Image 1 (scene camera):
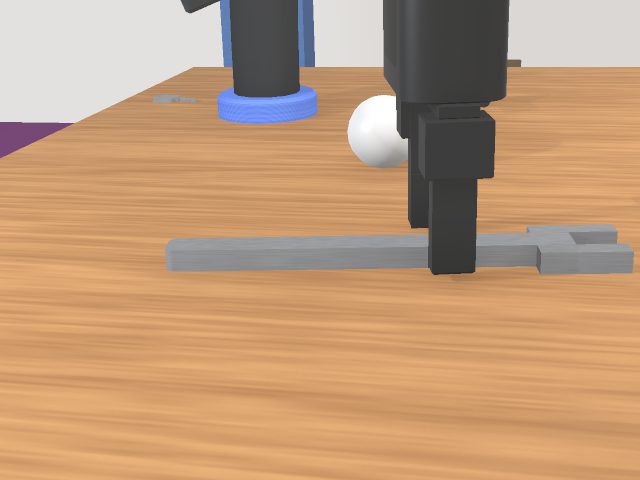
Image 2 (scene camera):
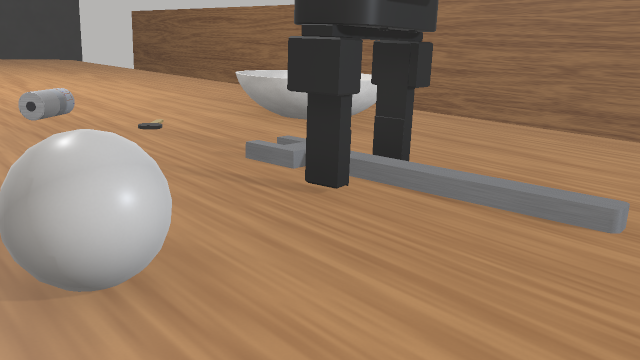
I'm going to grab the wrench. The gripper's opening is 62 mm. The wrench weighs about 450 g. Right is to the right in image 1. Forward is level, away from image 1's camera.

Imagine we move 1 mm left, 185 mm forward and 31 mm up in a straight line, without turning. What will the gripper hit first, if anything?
The wrench
